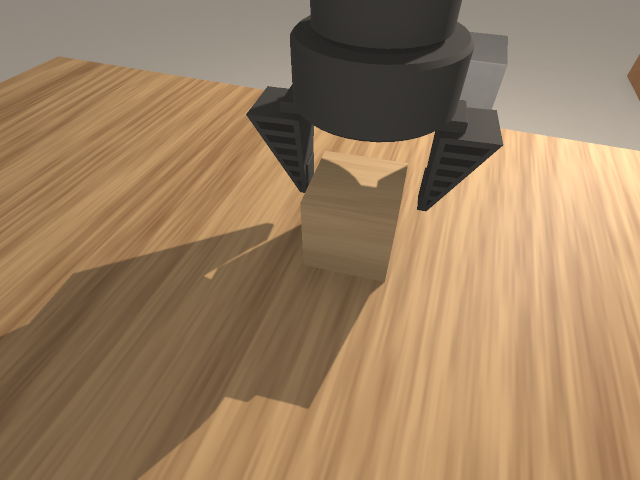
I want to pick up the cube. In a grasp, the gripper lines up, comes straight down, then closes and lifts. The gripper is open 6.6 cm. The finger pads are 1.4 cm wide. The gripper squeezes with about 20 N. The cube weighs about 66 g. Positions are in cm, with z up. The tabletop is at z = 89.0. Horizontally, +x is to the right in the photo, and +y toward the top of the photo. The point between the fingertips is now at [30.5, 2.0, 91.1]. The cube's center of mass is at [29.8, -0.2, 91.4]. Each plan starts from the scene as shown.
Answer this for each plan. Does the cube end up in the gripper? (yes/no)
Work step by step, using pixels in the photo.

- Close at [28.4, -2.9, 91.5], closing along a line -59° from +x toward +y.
Open fingertips: [300, 212] and [368, 294]
Their height above the table: 2.5 cm
Way in: a finger hits the cube at [314, 172].
Answer: no

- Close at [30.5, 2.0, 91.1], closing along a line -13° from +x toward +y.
Open fingertips: [311, 186] and [417, 202]
Their height above the table: 2.1 cm
Way in: clear.
The fingers overlap it by 2.7 cm from their tips.
Width at the pads: 4.7 cm
Once gripped, the pads press on it head-on.
Weight: about 66 g
Center of mass: [354, 215], 2.3 cm horizontally from the middle of where it's gripped
The pads can hold that.
Answer: yes

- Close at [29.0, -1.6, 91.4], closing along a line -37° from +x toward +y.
Open fingertips: [295, 208] and [395, 261]
Their height above the table: 2.4 cm
Way in: clear.
The fingers overlap it by 2.4 cm from their tips.
Width at the pads: 5.2 cm
Once gripped, the pads press on it about 10° from head-on.
Weight: about 66 g
Center of mass: [354, 215], 1.7 cm horizontally from the middle of where it's gripped
The pads can hold that.
Answer: yes

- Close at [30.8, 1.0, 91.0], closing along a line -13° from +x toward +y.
Open fingertips: [316, 198] and [425, 215]
Their height above the table: 2.0 cm
Way in: clear.
The fingers overlap it by 2.8 cm from their tips.
Width at the pads: 4.8 cm
Once gripped, the pads press on it head-on.
Weight: about 66 g
Center of mass: [354, 215], 1.4 cm horizontally from the middle of where it's gripped
The pads can hold that.
Answer: yes

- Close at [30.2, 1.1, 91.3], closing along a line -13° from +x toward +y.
Open fingertips: [305, 194] and [414, 211]
Their height above the table: 2.3 cm
Way in: clear.
The fingers overlap it by 2.5 cm from their tips.
Width at the pads: 4.7 cm
Once gripped, the pads press on it head-on.
Weight: about 66 g
Center of mass: [354, 215], 1.3 cm horizontally from the middle of where it's gripped
The pads can hold that.
Answer: yes

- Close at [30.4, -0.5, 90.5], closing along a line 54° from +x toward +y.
Open fingertips: [331, 265] and [391, 200]
Their height above the table: 1.5 cm
Way in: clear.
The fingers overlap it by 3.3 cm from their tips.
Width at the pads: 5.6 cm
Once gripped, the pads press on it about 10° from head-on.
Weight: about 66 g
Center of mass: [354, 215], 0.7 cm horizontally from the middle of where it's gripped
The pads can hold that.
Answer: yes

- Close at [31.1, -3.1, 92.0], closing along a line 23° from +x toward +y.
Open fingertips: [324, 265] and [438, 226]
Their height above the table: 3.0 cm
Way in: clear.
The fingers overlap it by 1.7 cm from their tips.
They meet a corner or a slope.
That's too steep for friction to hold.
Answer: no

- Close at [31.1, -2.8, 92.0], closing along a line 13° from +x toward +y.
Open fingertips: [320, 251] and [443, 229]
Their height above the table: 3.0 cm
Way in: clear.
The fingers overlap it by 1.7 cm from their tips.
They meet a corner or a slope.
That's too steep for friction to hold.
Answer: no
